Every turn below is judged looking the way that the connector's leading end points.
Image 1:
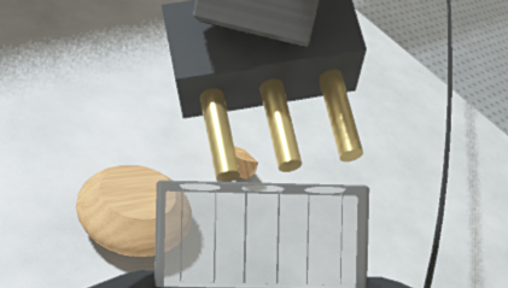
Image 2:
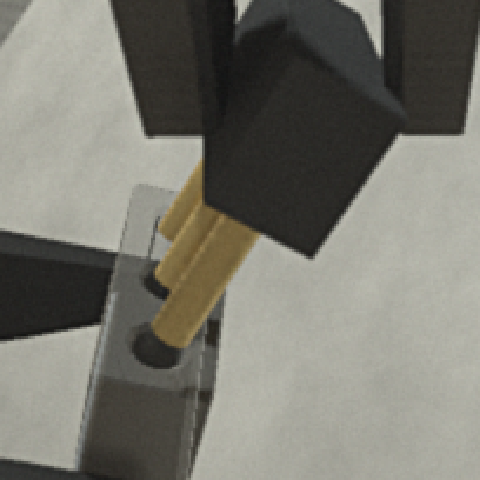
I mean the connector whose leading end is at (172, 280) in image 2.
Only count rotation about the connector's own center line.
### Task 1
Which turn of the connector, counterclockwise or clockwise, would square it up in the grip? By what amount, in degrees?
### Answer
9 degrees clockwise

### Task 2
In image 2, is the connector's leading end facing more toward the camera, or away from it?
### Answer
Away

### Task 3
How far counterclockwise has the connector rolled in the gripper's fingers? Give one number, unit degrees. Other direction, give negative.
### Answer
9
